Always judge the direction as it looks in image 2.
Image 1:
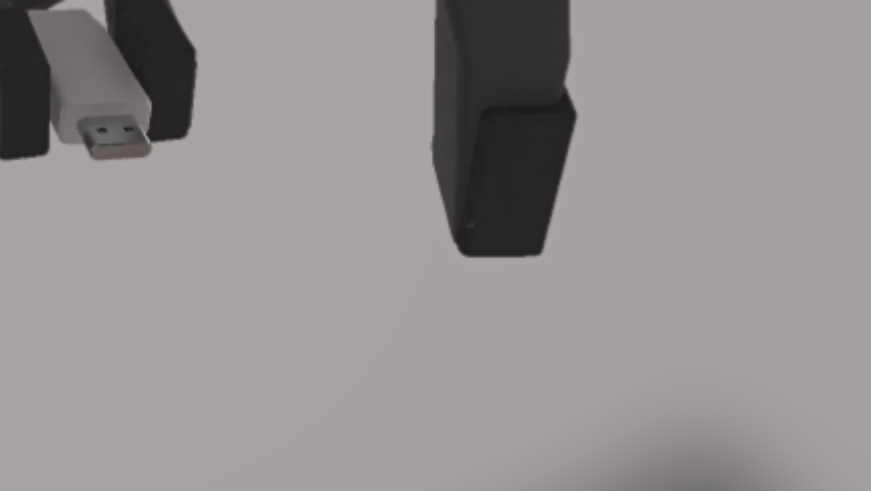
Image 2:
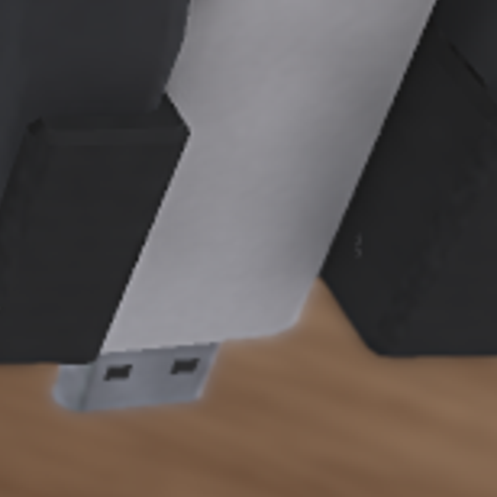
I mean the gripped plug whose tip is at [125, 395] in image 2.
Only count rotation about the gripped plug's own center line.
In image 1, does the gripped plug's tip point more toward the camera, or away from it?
toward
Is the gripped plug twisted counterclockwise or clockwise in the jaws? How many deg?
counterclockwise, 5 degrees
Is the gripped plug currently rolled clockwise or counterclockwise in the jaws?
counterclockwise
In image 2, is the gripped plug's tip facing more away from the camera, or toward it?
away
